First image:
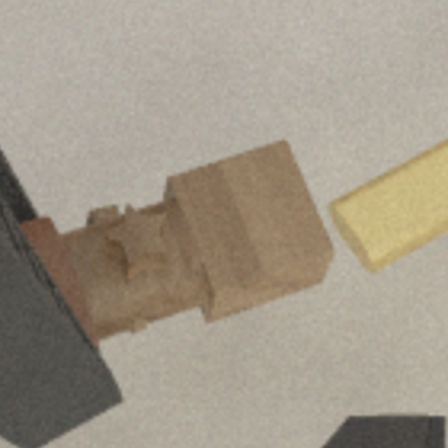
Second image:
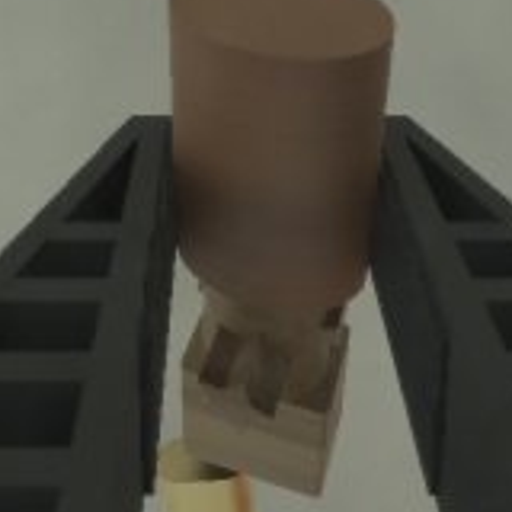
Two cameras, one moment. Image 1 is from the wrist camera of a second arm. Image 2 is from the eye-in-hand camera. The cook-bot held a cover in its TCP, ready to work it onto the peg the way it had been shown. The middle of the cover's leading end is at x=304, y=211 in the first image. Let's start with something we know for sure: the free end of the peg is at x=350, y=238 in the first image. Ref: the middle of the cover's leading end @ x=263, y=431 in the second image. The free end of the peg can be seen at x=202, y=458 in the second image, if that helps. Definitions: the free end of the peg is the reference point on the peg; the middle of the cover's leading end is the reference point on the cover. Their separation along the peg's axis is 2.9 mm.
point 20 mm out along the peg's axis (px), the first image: x=233, y=302

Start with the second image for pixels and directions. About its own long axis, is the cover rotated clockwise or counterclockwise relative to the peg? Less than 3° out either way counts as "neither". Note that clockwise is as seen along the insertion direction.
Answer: clockwise

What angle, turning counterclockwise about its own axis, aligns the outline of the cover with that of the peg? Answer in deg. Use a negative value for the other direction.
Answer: 19.0
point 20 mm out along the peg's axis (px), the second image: x=185, y=353
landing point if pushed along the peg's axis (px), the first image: x=320, y=202
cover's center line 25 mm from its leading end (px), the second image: x=267, y=316
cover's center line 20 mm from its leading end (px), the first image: x=181, y=253
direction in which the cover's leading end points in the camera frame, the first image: [0.89, -0.28, 0.37]

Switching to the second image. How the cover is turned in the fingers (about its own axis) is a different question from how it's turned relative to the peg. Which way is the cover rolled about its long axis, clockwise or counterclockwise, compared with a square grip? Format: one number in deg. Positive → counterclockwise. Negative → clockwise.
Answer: -19.0

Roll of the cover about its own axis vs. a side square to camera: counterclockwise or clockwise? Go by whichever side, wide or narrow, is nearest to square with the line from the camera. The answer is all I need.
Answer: clockwise

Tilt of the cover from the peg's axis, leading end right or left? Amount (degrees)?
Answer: left, 4.8°

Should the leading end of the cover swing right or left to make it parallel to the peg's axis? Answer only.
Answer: right

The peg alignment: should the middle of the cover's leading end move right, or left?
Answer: left
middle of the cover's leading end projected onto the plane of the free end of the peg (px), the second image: x=265, y=446

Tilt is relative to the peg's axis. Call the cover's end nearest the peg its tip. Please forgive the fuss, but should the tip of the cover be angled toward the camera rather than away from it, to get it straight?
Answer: Yes

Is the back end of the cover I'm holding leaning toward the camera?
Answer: Yes.

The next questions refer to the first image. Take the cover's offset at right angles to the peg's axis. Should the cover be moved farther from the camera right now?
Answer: No

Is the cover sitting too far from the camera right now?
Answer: Yes
